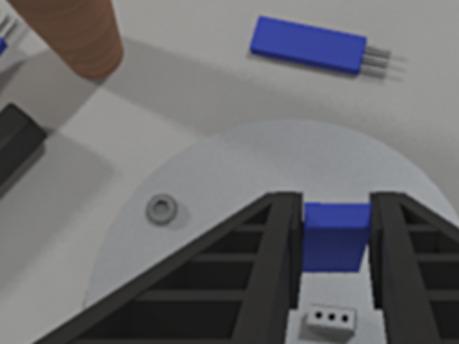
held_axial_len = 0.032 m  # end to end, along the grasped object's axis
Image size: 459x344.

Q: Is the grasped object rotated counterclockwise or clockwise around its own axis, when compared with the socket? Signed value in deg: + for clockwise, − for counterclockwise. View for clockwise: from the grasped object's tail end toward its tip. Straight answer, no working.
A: -7
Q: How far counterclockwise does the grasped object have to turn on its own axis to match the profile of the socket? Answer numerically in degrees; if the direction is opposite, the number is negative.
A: -7
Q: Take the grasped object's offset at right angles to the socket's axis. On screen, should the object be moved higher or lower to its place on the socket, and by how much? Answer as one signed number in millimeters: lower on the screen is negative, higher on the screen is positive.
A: -1.1 mm
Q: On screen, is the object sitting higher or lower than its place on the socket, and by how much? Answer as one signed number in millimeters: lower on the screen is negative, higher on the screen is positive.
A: +1.1 mm
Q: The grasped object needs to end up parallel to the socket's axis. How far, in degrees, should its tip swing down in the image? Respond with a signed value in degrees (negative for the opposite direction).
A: 0
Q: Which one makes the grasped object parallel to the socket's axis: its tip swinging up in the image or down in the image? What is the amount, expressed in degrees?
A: 0°
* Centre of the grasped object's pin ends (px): (329, 270)
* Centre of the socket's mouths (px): (331, 316)
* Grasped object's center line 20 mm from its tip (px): (334, 239)
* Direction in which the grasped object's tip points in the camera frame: [-0.04, 0.38, 0.92]
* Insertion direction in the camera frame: [0.01, 0.39, 0.92]
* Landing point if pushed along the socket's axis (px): (332, 310)
